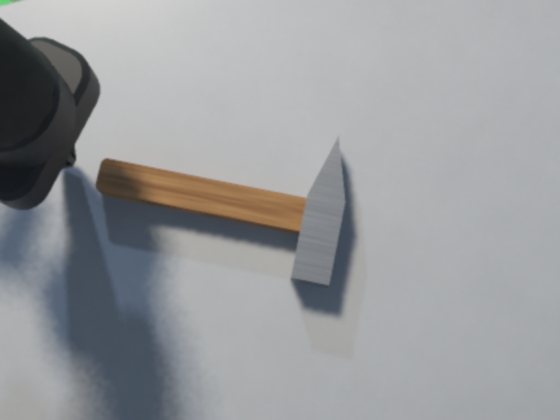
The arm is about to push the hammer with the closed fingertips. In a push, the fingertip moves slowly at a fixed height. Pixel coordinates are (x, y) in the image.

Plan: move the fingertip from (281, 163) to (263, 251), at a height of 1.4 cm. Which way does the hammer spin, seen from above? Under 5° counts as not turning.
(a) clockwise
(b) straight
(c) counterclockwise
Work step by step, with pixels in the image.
In the image, it goes mostly down.
The center of mass is at (310, 222).
The push's line passes left of the center of mass.
Pushing down, left of the center of mass, turns it counterclockwise.
Answer: c
